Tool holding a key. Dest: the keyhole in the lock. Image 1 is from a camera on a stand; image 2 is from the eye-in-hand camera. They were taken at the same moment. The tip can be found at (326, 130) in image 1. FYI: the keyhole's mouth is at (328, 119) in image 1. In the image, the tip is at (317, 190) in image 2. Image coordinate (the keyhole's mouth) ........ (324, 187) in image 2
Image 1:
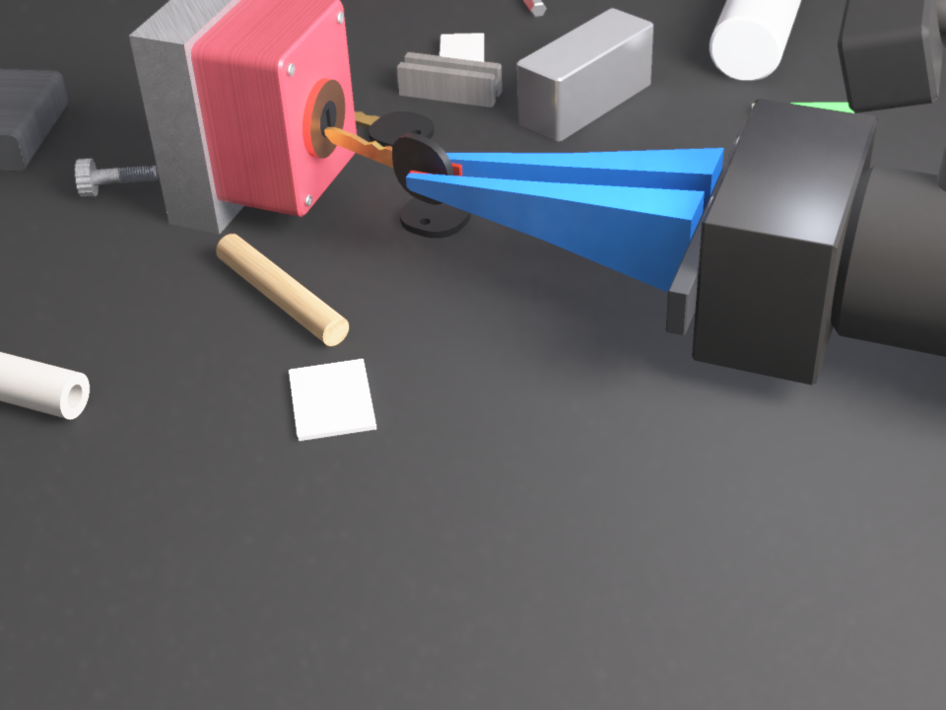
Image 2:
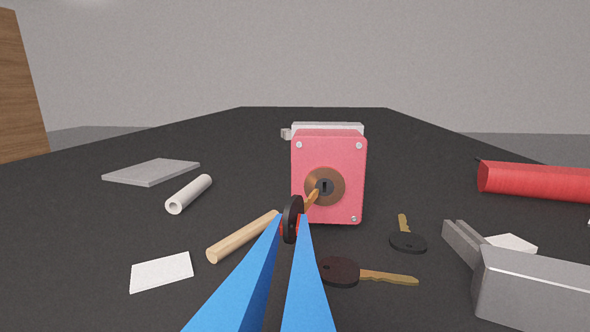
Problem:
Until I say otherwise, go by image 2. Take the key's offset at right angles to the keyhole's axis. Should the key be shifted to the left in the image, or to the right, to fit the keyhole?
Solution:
It should be shifted to the right.

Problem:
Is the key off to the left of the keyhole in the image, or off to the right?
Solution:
It's off to the left.

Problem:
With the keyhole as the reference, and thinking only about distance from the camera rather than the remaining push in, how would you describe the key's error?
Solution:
Further from the camera than the target

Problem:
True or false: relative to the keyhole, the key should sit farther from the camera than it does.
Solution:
False

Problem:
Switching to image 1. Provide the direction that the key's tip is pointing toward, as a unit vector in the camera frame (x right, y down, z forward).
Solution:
[-0.79, -0.37, 0.48]

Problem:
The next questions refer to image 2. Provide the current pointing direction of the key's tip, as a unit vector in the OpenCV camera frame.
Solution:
[0.36, -0.27, 0.89]

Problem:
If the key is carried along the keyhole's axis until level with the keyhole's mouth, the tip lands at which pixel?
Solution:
(317, 189)

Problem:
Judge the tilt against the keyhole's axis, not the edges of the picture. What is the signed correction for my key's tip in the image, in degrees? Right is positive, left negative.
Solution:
-16°

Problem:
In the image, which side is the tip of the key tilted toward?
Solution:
Right

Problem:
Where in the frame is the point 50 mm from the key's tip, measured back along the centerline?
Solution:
(289, 224)

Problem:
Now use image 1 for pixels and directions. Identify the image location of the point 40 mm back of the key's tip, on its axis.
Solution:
(415, 166)

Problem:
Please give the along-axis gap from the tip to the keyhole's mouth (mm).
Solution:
1 mm

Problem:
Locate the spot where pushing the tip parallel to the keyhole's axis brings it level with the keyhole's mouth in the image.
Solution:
(323, 130)

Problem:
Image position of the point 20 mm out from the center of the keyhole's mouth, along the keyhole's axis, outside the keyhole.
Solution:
(380, 128)

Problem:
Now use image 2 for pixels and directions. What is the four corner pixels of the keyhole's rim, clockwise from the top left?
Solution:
(322, 181), (326, 181), (326, 192), (322, 192)
